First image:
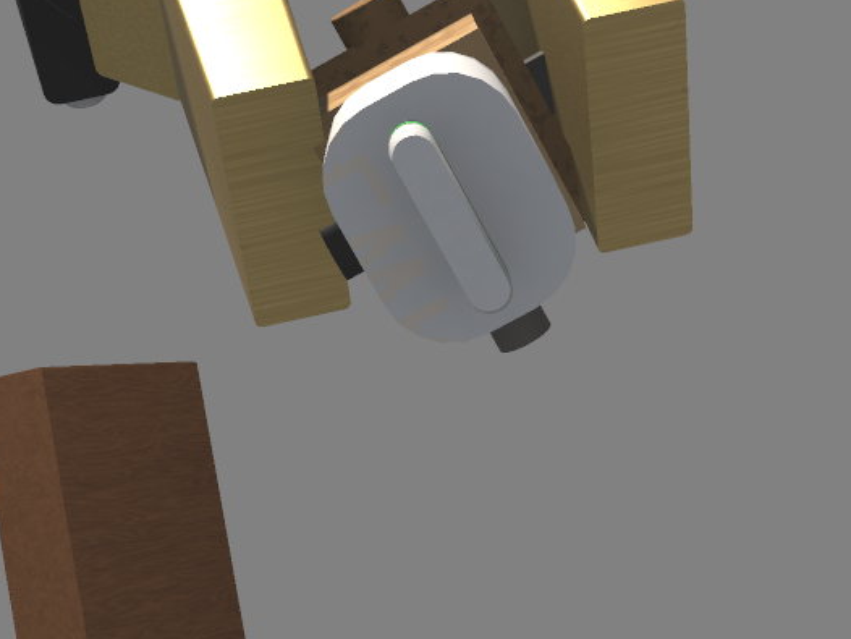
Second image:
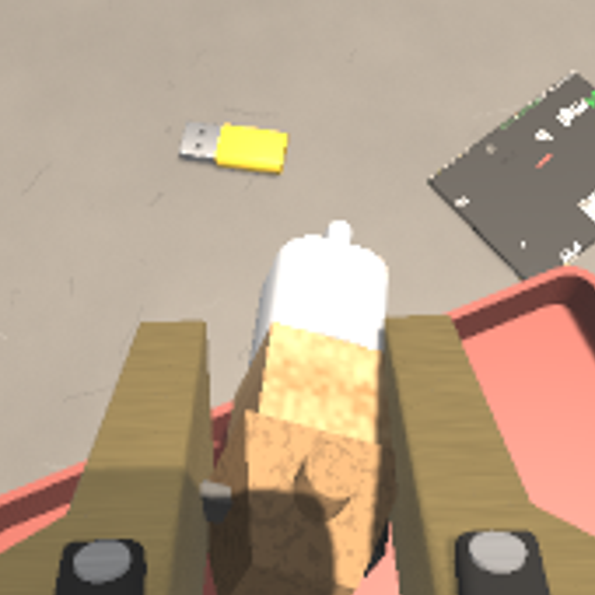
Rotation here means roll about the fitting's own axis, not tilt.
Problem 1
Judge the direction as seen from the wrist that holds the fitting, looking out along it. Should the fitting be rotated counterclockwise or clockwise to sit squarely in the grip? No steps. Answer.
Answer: counterclockwise

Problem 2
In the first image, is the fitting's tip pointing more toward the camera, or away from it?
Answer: toward

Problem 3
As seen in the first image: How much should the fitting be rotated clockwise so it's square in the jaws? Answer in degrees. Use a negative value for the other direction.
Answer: +18

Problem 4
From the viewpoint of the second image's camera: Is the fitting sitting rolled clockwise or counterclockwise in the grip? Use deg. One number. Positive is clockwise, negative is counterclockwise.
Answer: +18
